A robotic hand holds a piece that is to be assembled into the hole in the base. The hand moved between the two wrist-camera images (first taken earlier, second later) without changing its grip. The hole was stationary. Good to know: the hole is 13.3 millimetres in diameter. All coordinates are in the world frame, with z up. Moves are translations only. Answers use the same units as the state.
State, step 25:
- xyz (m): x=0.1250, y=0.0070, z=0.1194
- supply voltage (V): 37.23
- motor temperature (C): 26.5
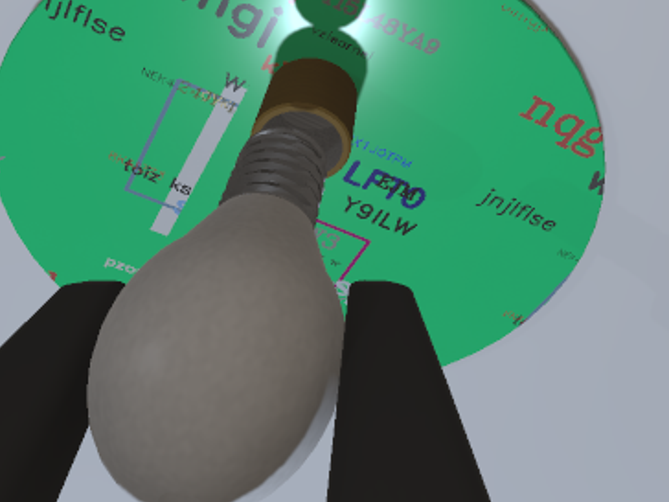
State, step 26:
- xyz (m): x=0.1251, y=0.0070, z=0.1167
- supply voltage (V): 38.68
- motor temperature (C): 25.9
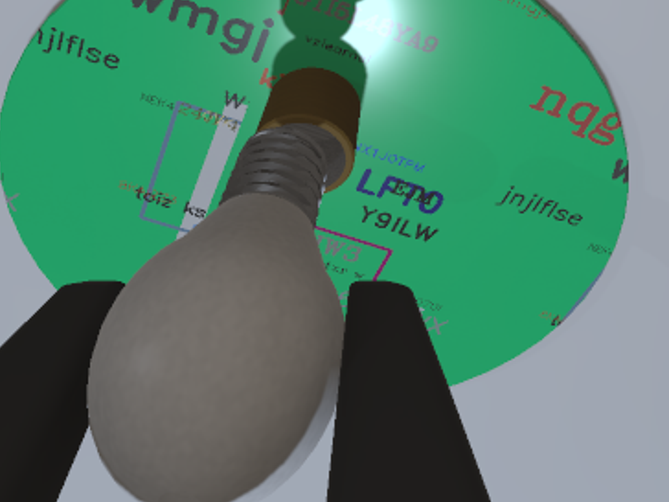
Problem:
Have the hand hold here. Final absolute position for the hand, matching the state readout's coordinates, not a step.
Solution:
x=0.1251, y=0.0070, z=0.1167
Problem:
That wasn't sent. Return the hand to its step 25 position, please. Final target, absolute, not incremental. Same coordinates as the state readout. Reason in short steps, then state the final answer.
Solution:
Now at x=0.1251, y=0.0070, z=0.1167
Move by x=-0.0001, y=0.0000, z=0.0027
x: 0.1251 - 0.0001 = 0.1250
y: 0.0070 + 0.0000 = 0.0070
z: 0.1167 + 0.0027 = 0.1194
Answer: x=0.1250, y=0.0070, z=0.1194
